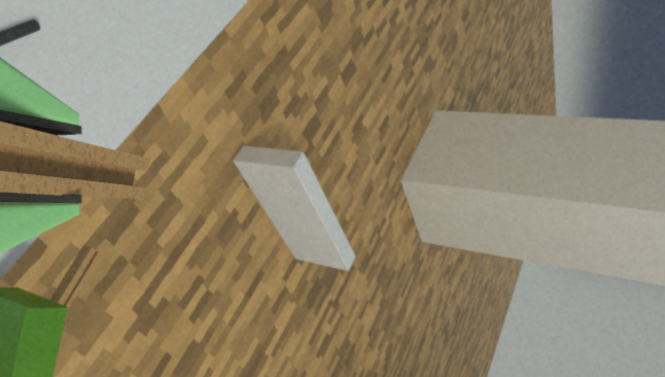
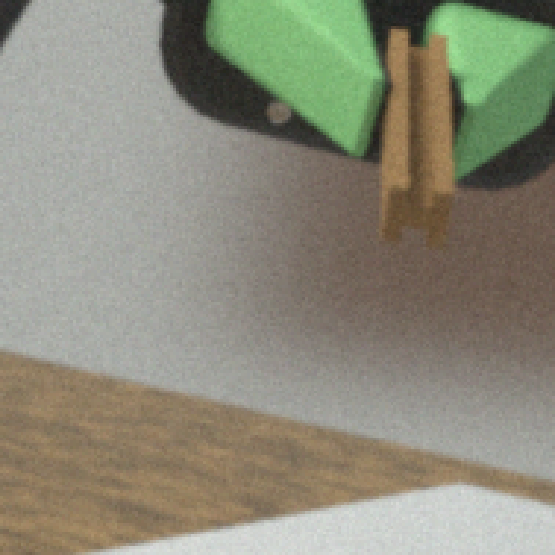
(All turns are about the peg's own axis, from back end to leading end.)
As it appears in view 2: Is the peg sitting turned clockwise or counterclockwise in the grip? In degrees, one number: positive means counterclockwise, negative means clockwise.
9
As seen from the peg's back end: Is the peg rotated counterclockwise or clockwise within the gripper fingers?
Clockwise
